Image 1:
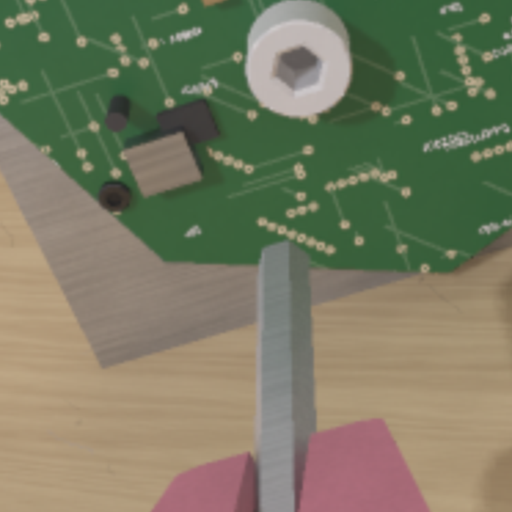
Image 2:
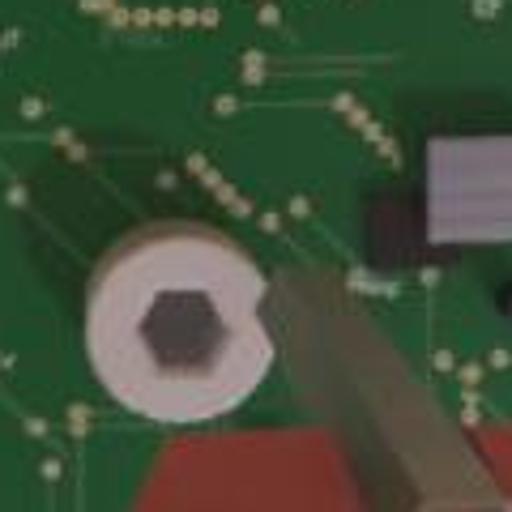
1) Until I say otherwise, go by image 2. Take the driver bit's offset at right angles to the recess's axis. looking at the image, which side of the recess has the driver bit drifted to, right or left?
right
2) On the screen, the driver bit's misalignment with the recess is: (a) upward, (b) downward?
(a) upward
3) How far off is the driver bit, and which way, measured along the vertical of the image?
9.1 mm toward the top
